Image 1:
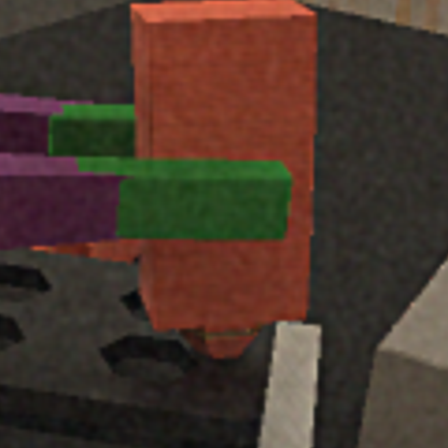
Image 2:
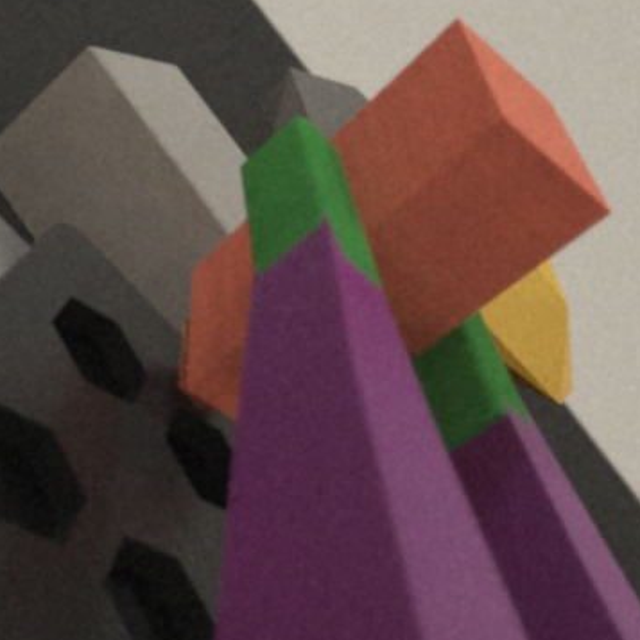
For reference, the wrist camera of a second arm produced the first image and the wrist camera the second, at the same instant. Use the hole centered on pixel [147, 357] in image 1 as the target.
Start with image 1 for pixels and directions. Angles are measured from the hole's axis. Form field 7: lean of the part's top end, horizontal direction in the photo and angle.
Left, 5°
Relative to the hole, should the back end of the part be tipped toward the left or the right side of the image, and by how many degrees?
Toward the right side, 5 degrees
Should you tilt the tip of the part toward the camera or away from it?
away
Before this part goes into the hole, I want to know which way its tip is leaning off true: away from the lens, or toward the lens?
Toward the lens
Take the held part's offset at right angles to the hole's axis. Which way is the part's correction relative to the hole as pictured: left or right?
Left
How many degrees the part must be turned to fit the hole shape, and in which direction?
17° clockwise
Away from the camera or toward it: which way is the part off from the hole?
away
